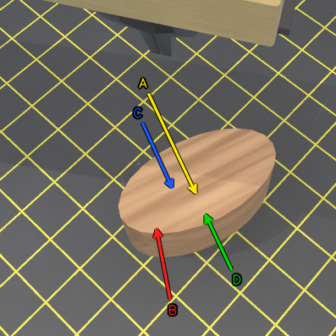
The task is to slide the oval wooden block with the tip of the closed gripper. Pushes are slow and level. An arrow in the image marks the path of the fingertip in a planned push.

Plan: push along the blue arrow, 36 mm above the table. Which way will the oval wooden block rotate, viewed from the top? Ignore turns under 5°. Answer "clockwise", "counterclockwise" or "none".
counterclockwise
